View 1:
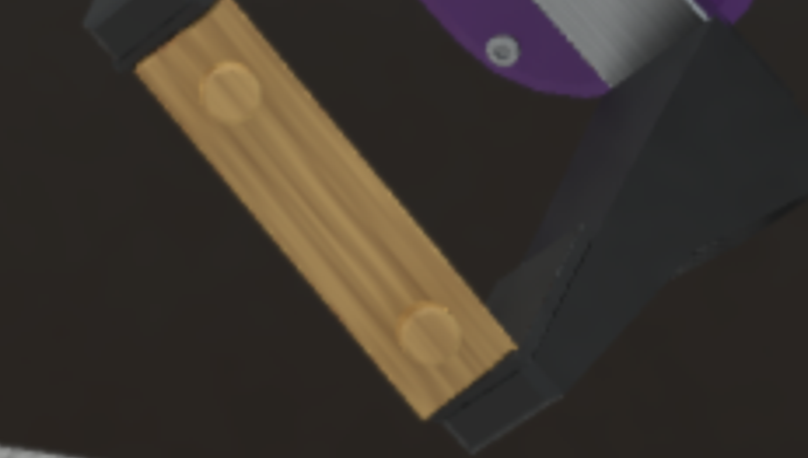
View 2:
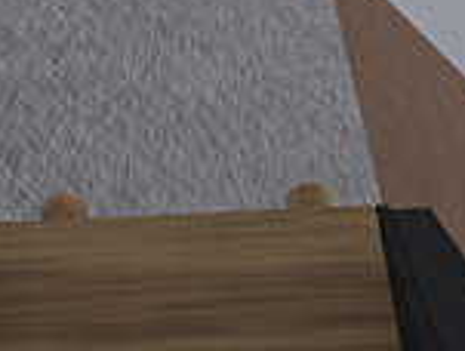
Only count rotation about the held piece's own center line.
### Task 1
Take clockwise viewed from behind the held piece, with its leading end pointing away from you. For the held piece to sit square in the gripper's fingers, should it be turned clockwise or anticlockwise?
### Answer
Clockwise
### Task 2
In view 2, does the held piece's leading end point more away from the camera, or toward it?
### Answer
Away
